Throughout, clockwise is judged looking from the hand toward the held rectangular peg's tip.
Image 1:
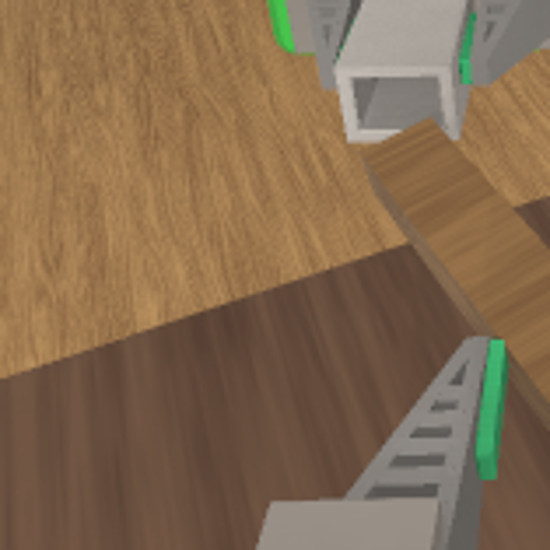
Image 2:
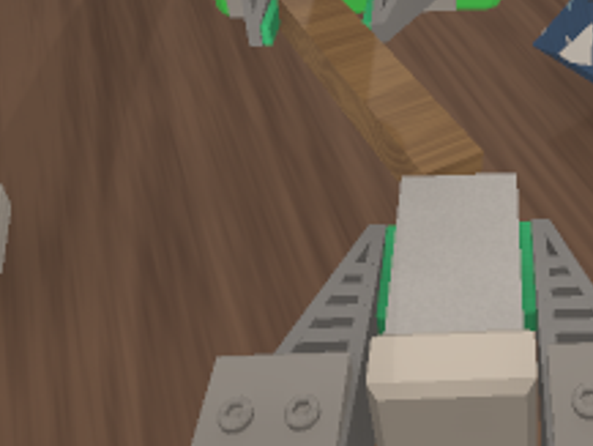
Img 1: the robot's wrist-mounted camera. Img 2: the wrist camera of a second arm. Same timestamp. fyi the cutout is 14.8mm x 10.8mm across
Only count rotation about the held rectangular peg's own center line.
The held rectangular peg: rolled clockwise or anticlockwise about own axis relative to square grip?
Anticlockwise

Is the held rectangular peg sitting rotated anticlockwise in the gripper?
Yes

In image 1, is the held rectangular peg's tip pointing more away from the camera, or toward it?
Away
